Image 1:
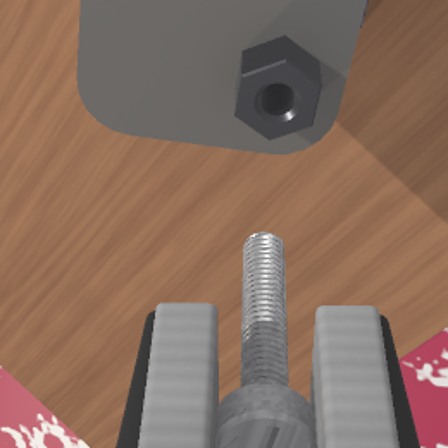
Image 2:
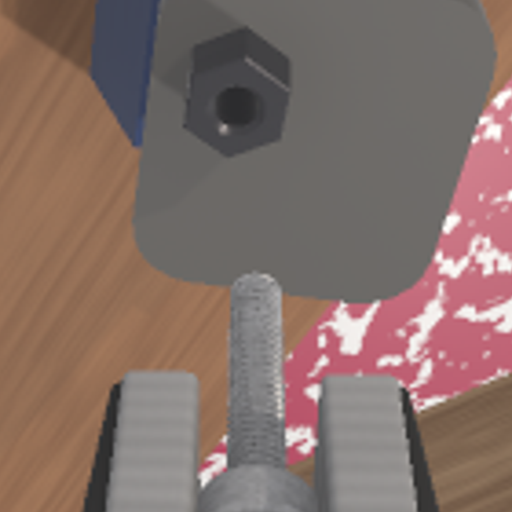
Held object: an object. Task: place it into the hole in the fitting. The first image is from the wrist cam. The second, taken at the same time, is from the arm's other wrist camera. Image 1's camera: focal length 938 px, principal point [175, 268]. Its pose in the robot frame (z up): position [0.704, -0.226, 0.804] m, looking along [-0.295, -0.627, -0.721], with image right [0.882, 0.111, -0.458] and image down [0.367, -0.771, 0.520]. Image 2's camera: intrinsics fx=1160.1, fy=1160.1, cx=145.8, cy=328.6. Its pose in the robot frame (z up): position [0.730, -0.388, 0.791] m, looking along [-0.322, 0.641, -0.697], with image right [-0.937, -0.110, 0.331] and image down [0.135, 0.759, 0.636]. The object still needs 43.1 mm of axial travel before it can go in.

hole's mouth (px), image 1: [277, 102]
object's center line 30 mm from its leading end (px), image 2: [257, 483]

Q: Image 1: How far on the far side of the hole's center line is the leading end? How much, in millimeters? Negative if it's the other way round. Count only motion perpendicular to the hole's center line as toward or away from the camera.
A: 0
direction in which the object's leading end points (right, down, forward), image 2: [0.07, -0.64, 0.77]
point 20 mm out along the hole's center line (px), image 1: [279, 161]
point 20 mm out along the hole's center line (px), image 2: [235, 185]
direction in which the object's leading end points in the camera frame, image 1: [0.07, -0.62, 0.78]
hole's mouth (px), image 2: [236, 110]
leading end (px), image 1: [263, 247]
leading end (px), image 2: [255, 292]
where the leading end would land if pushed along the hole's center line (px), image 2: [254, 109]
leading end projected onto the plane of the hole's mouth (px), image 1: [263, 103]
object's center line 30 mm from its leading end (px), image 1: [264, 398]
